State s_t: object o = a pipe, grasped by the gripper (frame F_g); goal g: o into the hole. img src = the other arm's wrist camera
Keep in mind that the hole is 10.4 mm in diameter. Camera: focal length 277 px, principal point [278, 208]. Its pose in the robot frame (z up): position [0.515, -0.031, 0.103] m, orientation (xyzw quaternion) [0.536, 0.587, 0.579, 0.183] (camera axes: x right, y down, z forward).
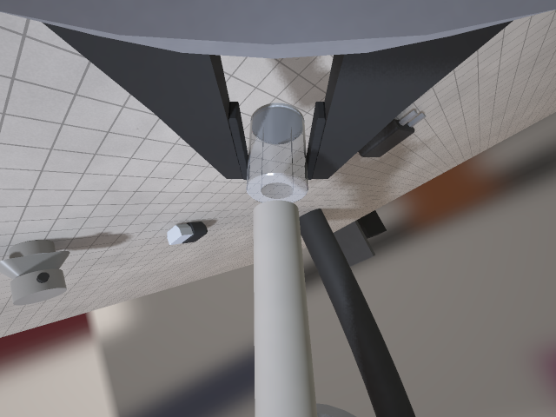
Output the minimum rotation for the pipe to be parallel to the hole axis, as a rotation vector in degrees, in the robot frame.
[2, 1, 1]
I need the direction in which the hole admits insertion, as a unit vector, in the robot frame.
[0.00, 0.43, -0.90]
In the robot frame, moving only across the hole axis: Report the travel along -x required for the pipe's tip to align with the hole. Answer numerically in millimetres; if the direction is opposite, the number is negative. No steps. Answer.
-20.0
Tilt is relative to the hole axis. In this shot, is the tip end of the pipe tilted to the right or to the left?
It's tilted to the left.
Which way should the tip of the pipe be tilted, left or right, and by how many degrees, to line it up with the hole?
Right, 3 degrees
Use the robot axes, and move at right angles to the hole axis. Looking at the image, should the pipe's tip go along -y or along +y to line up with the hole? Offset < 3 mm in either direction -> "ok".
+y
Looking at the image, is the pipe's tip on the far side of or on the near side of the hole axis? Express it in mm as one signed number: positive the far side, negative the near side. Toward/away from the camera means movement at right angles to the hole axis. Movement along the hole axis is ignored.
-21.5
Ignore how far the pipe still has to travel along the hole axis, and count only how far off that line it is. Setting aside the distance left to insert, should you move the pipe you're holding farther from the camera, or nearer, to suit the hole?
Farther
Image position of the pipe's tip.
[275, 211]
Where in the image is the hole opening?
[277, 191]
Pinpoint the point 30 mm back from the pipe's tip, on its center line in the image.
[283, 365]
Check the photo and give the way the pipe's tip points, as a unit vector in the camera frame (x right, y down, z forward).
[-0.05, -0.89, 0.45]
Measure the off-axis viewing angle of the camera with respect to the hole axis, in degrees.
60°
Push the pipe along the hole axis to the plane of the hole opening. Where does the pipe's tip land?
[276, 148]
